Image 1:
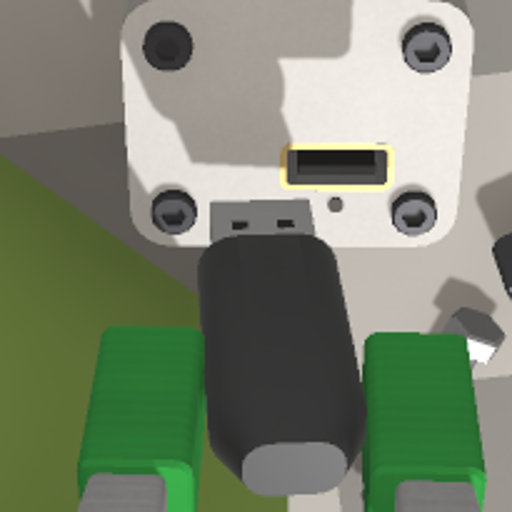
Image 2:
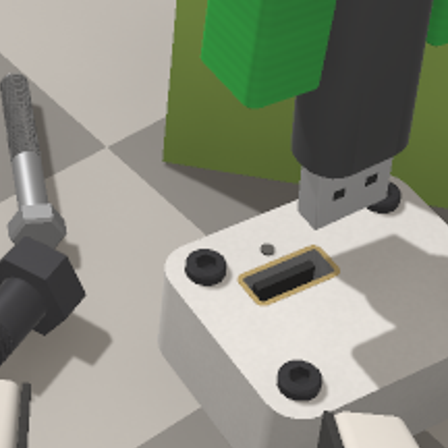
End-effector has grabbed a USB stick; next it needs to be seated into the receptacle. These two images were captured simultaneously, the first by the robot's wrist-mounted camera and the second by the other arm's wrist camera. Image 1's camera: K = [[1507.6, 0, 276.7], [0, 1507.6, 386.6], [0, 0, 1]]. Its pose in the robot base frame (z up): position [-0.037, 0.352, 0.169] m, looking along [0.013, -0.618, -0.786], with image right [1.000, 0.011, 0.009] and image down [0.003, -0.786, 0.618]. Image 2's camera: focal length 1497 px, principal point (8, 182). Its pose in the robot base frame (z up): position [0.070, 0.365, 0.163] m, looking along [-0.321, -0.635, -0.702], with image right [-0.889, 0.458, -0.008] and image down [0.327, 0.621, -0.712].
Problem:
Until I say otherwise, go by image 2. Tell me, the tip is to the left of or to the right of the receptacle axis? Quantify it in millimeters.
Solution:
Right, 5.2 mm
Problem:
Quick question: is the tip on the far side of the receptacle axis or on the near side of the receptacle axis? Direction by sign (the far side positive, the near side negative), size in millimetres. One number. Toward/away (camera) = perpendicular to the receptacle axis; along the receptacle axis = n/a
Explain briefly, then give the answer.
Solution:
Image 2: tip at (341, 204), receptacle at (288, 275)
Image 1: tip at (259, 215), receptacle at (337, 167)
Let g be the gap along the axis, d the offset away from image 2's camera, and s the offset to the right in image 2
s ≈ 5.2 mm
In image 2 it looks 10.9 mm out along the axis: 0.68 g + 0.73 d - 0.01 s = 10.9
In image 1 it looks -9.8 mm across the axis (right is positive): -0.76 d - 0.65 s = -9.8
Solving: g = 7.0 mm, d = 8.4 mm
=> 8.4
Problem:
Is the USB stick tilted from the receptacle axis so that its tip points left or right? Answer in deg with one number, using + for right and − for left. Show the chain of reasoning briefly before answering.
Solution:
Tip at (341, 204)
30 mm back along its center line: (363, 42)
If it were straight, that would be at (377, 36)
The difference has a component of 12.7 px left
At about 8.23 px/mm, that's 12.7 / 8.23 = 1.5 mm
Its tail end leans asin(1.5 / 30) = 3° that way, so its tip points right
=> 3
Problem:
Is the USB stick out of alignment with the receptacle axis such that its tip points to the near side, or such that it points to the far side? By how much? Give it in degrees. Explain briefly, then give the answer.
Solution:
If it were straight, the USB stick would be seen about 46° from end-on
It's seen about 43° from end-on
Its tail end leans 46 - 43 = 3° to the near side, so its tip points to the far side
=> Far side, 3 deg
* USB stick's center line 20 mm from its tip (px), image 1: (272, 310)
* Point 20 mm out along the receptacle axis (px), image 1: (344, 256)
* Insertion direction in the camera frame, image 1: [-0.01, -0.62, 0.79]
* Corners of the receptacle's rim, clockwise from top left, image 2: (241, 278), (315, 248), (336, 271), (261, 302)
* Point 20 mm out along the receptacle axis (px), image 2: (307, 171)
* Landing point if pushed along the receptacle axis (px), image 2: (334, 239)
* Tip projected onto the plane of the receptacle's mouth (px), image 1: (259, 185)
